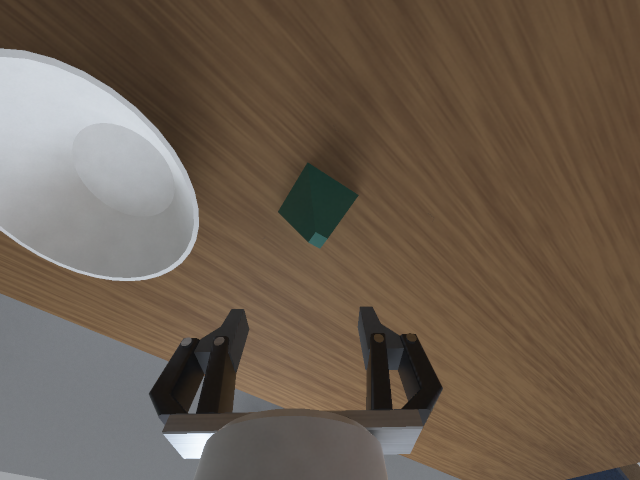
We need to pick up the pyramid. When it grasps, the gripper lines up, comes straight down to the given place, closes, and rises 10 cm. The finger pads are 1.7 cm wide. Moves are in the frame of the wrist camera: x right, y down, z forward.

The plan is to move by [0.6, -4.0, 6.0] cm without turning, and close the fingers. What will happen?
It slips out as the fingers close.

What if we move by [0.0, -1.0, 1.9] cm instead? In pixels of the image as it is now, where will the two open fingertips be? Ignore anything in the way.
[255, 295] and [353, 293]

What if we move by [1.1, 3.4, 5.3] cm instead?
[281, 340] and [361, 339]

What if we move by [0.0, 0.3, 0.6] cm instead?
[250, 321] and [356, 318]

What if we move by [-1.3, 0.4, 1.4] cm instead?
[233, 318] and [334, 316]

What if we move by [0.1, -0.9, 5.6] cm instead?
[270, 285] and [348, 283]

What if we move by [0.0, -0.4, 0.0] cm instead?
[246, 311] and [358, 309]

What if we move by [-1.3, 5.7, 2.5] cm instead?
[239, 391] and [333, 389]

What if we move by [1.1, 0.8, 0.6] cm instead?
[268, 329] and [375, 327]
